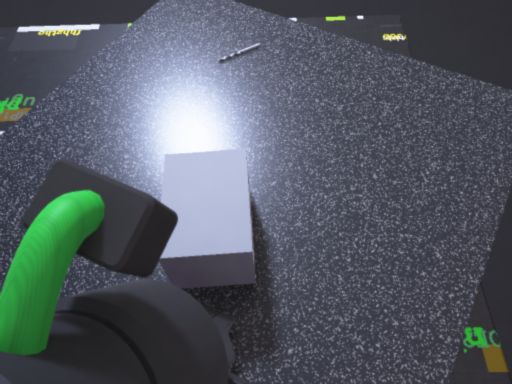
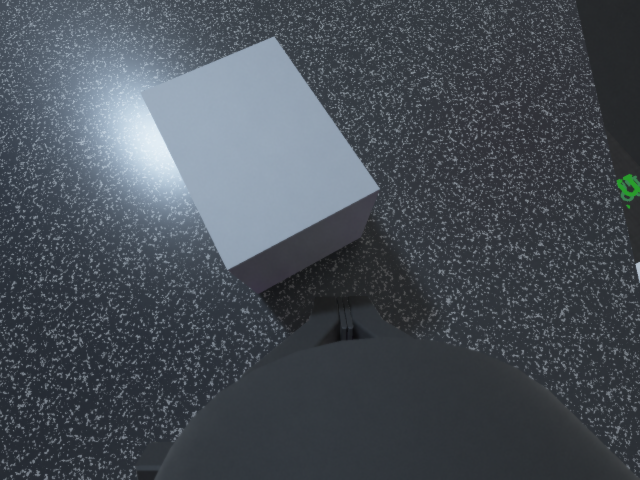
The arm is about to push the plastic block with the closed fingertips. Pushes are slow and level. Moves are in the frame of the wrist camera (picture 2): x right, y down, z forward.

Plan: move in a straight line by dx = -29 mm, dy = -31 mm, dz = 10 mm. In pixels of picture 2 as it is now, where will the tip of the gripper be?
[279, 243]

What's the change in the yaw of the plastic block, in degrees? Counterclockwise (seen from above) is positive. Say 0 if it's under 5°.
-15

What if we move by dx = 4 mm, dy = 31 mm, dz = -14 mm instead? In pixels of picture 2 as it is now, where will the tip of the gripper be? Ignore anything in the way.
[355, 401]

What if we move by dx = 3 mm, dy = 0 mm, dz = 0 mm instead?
[348, 314]
